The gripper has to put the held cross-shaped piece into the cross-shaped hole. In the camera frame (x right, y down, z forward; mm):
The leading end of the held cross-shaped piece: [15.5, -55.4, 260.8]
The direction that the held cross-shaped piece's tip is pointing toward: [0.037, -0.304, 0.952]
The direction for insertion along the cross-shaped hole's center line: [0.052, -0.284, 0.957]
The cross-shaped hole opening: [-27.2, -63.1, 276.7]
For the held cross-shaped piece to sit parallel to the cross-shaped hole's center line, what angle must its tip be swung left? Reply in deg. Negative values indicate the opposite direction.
-0.8
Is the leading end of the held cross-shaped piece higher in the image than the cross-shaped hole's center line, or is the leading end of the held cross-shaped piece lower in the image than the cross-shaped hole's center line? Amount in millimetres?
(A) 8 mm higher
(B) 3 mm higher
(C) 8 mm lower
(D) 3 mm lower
D
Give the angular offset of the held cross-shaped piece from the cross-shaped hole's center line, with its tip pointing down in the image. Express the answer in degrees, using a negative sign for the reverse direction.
-1.2
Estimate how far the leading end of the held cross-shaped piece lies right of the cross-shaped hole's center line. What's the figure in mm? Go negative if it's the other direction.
44
